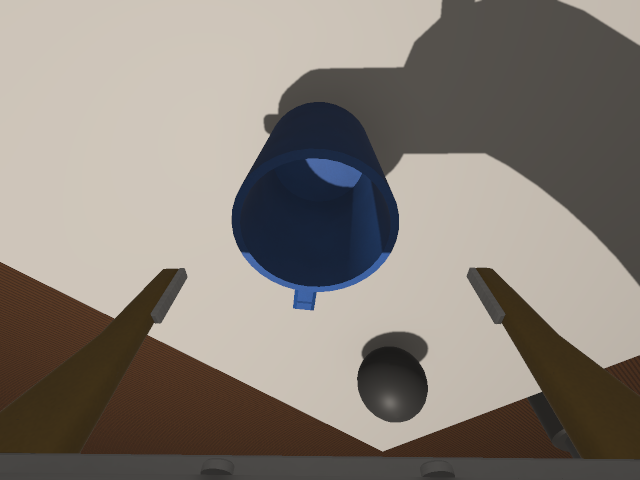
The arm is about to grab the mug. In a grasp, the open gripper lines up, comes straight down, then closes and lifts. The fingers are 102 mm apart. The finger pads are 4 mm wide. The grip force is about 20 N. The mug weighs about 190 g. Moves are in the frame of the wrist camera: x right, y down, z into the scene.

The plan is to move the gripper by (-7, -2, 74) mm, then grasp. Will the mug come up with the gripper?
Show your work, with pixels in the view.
Open fingertips: (229, 256) and (395, 255)
Their height above the table: 51 mm
Way in: clear.
The fingers overlap it by 30 mm from their tips.
Width at the pads: 9 mm
Once gripped, the pads press on it about 5° from head-on.
Weight: about 190 g
Center of mass: (316, 192), 38 mm horizontally from the middle of where it's gripped
The pads can hold that.
Answer: Yes.
